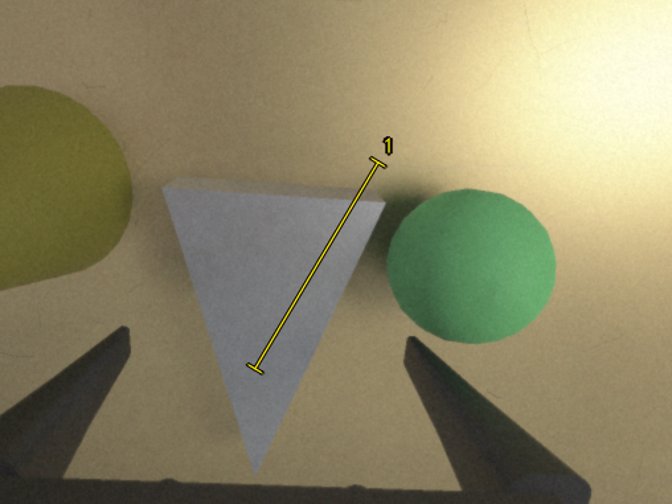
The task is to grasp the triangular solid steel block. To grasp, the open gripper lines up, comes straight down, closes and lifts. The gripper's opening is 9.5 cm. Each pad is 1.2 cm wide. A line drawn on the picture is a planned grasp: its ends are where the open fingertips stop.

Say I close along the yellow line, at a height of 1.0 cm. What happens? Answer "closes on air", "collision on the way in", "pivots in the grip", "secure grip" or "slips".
collision on the way in
